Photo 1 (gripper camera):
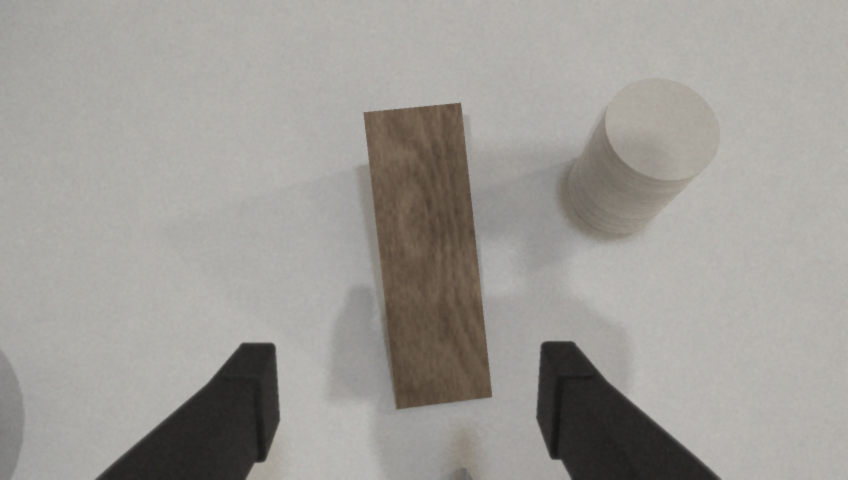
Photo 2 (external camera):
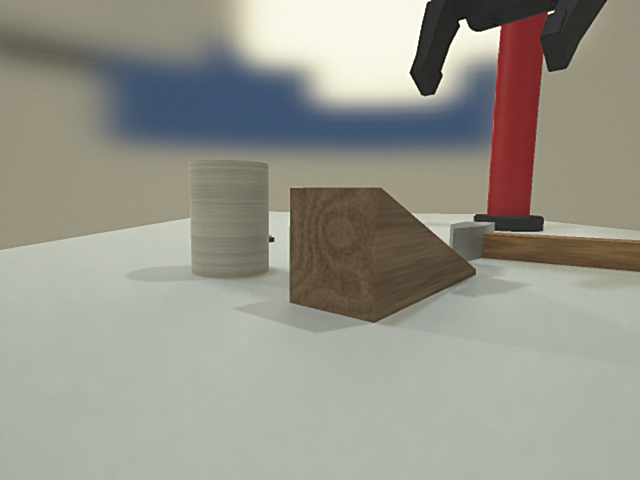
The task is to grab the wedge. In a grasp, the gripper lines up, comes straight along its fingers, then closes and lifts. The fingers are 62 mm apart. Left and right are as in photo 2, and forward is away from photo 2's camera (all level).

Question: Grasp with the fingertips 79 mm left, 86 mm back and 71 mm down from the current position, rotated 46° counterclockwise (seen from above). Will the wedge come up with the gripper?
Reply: No.
